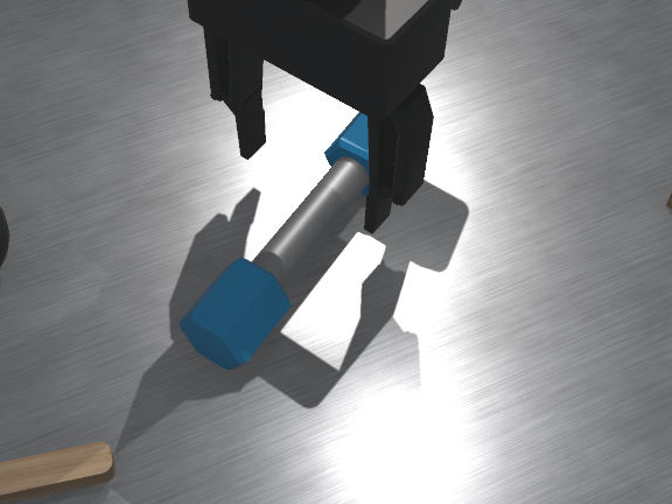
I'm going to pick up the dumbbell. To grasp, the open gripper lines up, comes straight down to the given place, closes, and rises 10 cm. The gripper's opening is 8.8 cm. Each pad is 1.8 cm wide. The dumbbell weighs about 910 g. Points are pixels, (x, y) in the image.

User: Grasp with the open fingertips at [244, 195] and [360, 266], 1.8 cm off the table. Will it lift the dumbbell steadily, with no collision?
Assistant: Yes
